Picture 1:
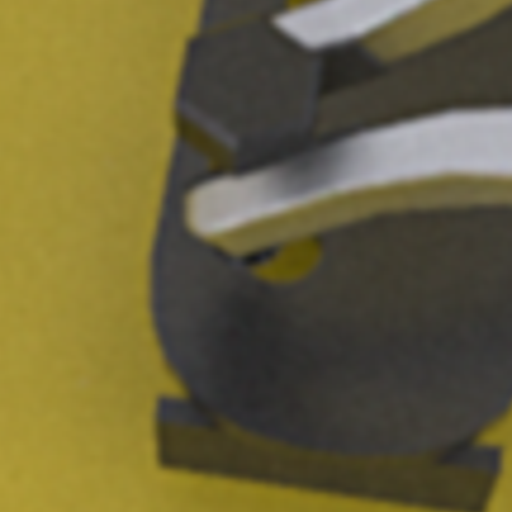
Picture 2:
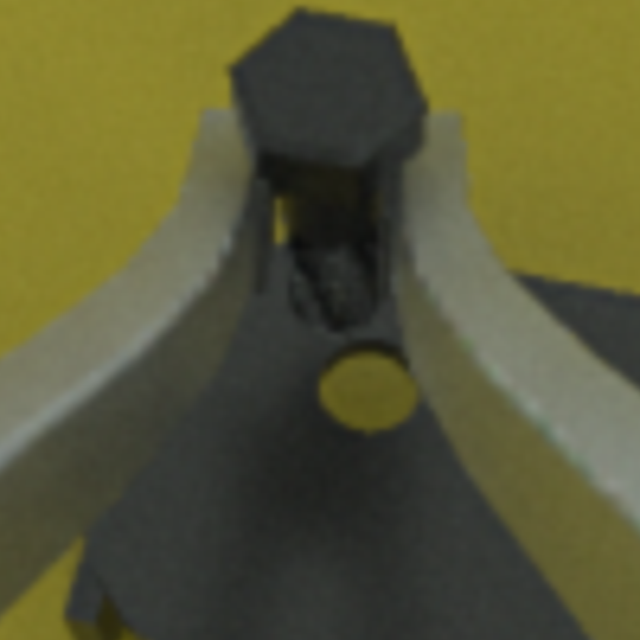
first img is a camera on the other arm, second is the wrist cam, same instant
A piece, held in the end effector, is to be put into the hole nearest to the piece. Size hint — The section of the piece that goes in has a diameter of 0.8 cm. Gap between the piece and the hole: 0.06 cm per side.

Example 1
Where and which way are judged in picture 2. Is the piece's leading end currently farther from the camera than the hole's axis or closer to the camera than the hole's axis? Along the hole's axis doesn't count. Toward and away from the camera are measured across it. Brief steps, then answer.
Picture 2: bottom at (335, 297), hole at (370, 384)
Picture 1: bottom at (247, 235), hole at (281, 245)
Let g be the gap along the axis, d the offset away from picture 2's camera, and s the offset to the right in picture 2
s ≈ -3.6 mm
In picture 2 it looks 7.2 mm out along the axis: 0.4 g + 0.92 d + 0.03 s = 7.2
In picture 1 it looks 0.8 mm out along the axis: 0.44 g - 0.06 d + 0.89 s = 0.8
Solving: g = 9.6 mm, d = 3.8 mm
So: Farther
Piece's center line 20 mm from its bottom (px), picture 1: (248, 149)
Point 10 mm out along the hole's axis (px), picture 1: (283, 203)
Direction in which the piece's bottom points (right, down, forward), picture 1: [-0.01, 0.45, 0.89]
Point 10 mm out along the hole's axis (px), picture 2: (374, 338)
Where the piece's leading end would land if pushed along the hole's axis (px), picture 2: (333, 343)
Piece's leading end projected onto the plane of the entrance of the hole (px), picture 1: (246, 274)
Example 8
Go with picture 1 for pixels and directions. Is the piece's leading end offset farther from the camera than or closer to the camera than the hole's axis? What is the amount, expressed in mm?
3.7 mm closer
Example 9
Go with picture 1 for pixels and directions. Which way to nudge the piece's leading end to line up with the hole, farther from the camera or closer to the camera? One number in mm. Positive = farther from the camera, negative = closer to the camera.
3.7
